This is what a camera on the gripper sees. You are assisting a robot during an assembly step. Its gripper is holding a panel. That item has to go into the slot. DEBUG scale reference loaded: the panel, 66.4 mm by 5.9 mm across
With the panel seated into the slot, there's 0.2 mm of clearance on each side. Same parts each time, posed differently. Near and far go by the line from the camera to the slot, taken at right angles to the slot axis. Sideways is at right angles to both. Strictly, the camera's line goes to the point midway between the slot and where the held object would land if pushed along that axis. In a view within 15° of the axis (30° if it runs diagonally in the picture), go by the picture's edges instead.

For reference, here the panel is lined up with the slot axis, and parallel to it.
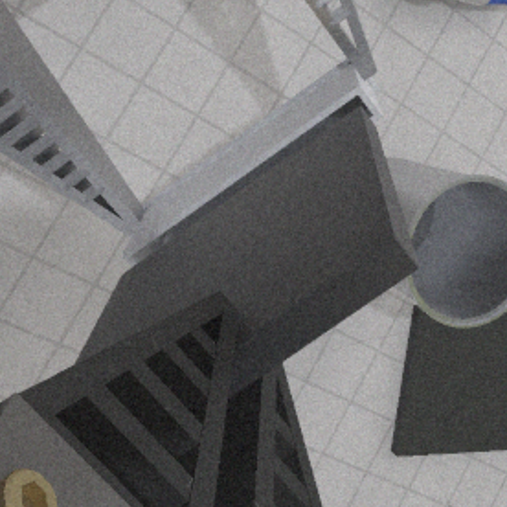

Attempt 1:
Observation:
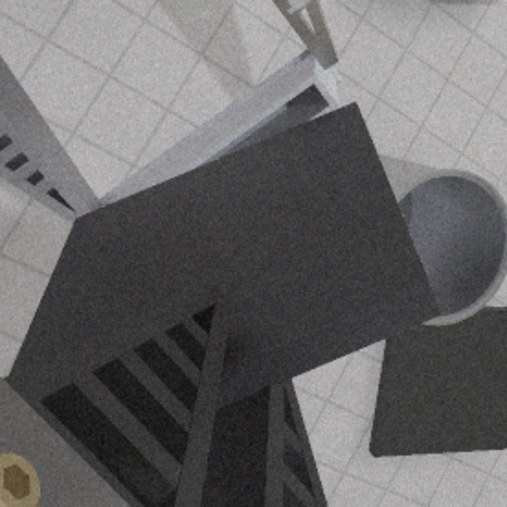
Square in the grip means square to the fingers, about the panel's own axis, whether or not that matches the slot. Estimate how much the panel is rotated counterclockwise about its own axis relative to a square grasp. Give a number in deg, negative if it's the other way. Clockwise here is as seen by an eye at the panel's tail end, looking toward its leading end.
-14

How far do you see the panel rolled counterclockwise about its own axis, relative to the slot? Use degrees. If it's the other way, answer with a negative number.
-14

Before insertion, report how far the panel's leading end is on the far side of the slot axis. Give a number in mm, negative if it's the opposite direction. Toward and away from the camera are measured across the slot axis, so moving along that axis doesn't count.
-5.5

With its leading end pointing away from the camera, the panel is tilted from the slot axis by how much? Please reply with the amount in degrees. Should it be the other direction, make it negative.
-4

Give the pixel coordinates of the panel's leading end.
(222, 170)

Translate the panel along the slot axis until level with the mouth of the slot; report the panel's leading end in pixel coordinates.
(225, 161)
